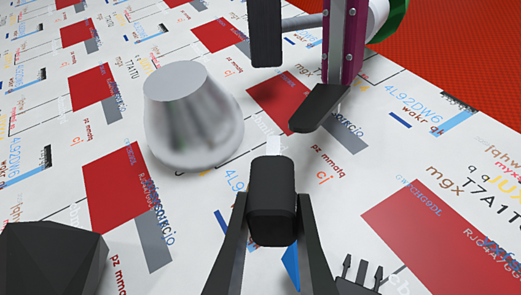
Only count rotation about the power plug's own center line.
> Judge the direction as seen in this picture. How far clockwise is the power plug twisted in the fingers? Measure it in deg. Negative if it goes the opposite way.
-5
